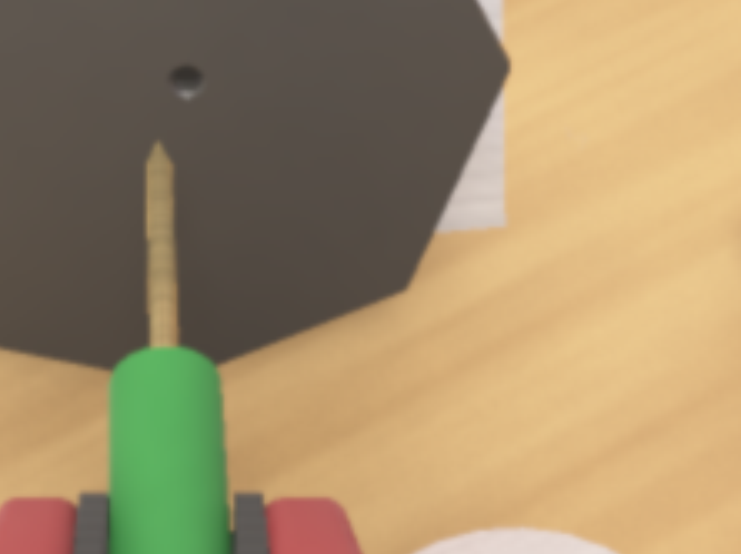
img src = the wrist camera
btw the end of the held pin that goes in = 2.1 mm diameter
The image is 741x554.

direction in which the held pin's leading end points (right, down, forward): [-0.02, -0.74, 0.67]

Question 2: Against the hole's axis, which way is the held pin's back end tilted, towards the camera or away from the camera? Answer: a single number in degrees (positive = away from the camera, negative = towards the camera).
-1.4

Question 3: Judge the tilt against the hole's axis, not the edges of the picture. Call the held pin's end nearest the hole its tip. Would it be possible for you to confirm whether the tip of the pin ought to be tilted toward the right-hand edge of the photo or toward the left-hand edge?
It ought to be tilted toward the right-hand edge.

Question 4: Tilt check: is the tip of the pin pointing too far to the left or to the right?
left
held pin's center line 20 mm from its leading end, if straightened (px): (147,309)
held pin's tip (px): (158,143)

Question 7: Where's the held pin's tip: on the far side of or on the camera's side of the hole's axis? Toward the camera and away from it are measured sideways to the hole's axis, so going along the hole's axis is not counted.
far side

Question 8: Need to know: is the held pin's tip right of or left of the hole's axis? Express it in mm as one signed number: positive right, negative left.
-2.1

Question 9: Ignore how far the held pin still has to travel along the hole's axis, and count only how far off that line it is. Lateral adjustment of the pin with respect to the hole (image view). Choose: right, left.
Right
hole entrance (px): (186,81)
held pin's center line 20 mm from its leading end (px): (163,305)
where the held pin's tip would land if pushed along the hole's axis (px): (161,87)
